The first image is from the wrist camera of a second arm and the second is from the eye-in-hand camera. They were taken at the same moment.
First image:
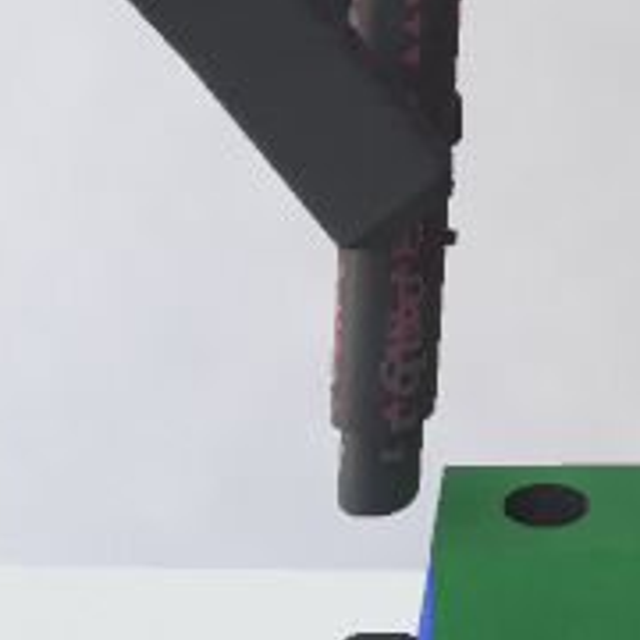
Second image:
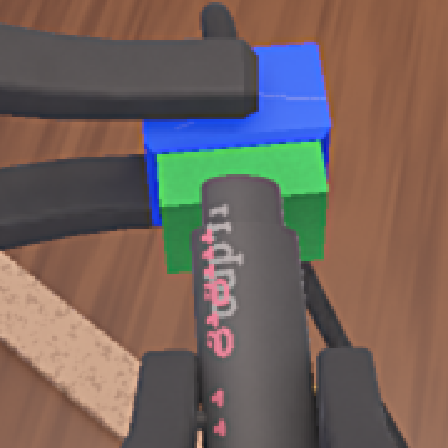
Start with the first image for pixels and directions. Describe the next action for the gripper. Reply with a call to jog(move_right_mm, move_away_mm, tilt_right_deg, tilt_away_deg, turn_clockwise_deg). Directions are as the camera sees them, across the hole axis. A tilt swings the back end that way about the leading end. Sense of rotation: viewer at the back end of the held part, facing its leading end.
jog(12.8, 0.0, -4, 1, -14)
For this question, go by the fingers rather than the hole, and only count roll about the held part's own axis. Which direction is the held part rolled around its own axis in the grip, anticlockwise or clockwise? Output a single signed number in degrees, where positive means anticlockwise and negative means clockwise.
-14
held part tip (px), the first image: (378, 497)
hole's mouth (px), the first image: (545, 504)
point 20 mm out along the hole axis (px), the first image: (543, 249)
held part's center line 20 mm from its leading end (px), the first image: (393, 242)
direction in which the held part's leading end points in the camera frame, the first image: [-0.07, 0.98, 0.18]
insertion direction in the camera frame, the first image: [0.01, 0.99, 0.16]
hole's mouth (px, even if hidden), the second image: (245, 234)
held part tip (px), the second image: (240, 185)
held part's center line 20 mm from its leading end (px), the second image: (253, 338)
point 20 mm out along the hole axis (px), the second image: (260, 375)
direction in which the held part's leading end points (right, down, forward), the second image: [-0.09, -0.81, 0.58]
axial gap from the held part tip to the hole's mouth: 1 mm
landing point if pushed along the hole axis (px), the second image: (239, 179)
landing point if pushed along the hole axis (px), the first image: (379, 508)
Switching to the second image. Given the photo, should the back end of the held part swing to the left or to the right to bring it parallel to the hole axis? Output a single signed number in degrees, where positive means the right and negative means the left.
1
